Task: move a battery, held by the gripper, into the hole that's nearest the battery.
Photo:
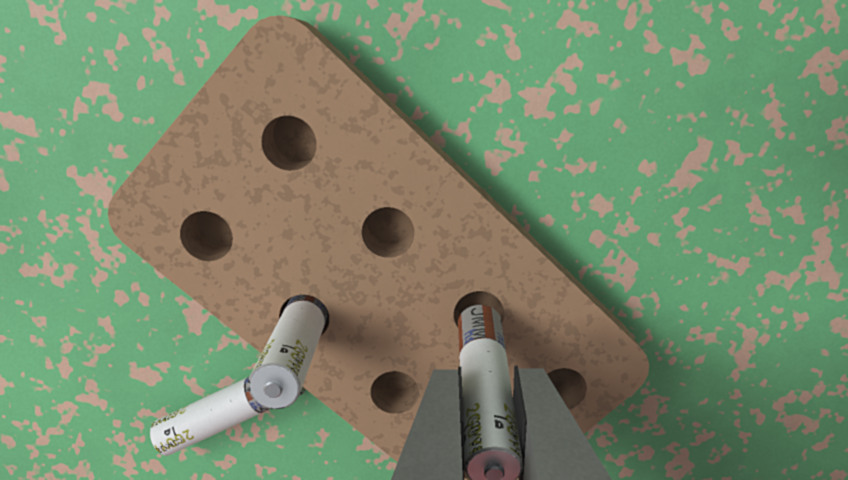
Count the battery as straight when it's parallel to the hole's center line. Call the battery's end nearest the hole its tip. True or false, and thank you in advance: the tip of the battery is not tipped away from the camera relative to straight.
True
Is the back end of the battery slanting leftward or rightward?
It slants leftward.
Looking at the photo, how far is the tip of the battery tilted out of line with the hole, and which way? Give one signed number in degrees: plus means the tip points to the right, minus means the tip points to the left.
4°
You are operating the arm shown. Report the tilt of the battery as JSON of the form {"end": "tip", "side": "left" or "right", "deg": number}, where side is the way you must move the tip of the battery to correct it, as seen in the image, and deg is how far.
{"end": "tip", "side": "left", "deg": 4}
